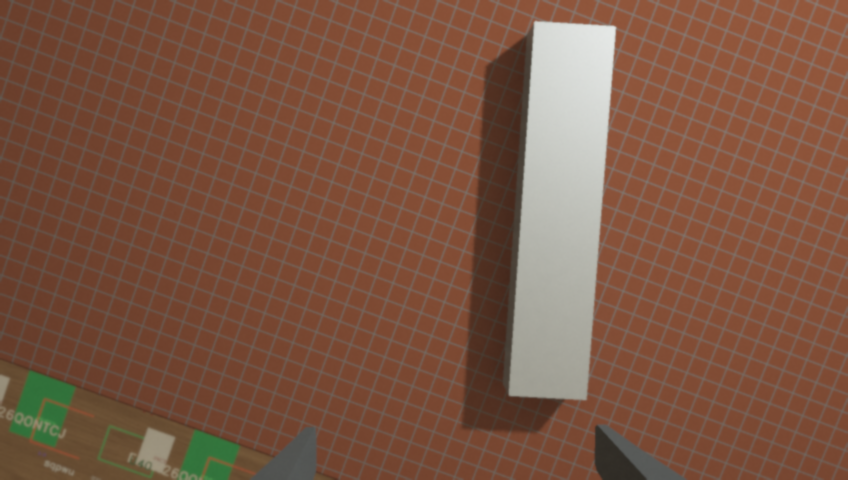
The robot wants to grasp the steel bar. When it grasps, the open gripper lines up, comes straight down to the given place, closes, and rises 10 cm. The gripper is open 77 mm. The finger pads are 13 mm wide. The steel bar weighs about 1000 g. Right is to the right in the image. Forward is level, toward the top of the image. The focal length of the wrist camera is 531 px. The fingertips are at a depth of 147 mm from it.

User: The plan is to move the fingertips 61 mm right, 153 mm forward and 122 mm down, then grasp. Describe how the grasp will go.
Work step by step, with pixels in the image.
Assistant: Open fingertips: (484, 32) and (641, 32)
Their height above the table: 13 mm
Way in: clear.
The fingers overlap it by 6 mm from their tips.
Width at the pads: 39 mm
Once gripped, the pads press on it head-on.
Weight: about 1000 g
Center of mass: (556, 214), 89 mm horizontally from the middle of where it's gripped
That's more twist than the pads can resist.
Answer: It swings in the fingers, since they grip too far from its center of mass.
